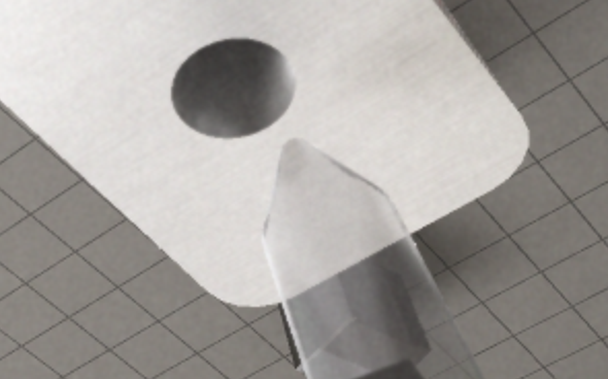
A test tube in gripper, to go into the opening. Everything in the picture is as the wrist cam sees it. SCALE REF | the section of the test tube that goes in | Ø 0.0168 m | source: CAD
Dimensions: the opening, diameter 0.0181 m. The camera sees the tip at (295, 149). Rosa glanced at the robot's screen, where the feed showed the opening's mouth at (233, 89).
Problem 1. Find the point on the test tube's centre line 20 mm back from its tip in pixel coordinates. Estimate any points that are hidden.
(341, 258)
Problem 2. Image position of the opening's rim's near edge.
(217, 41)
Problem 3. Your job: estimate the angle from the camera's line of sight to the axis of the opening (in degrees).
38.0
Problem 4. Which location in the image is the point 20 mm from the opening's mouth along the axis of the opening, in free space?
(259, 184)
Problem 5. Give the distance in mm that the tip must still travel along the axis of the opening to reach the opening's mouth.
9 mm
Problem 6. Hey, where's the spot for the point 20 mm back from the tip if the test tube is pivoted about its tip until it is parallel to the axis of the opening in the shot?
(333, 259)
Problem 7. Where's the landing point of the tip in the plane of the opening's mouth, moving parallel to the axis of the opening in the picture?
(281, 107)
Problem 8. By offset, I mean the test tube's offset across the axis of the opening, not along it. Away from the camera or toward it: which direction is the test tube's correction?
Toward the camera.
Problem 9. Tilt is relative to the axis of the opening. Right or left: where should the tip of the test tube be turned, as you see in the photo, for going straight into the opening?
right
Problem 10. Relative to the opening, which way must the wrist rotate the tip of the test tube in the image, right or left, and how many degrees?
Right, 2.8 degrees
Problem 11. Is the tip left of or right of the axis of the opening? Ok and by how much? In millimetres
6 mm right
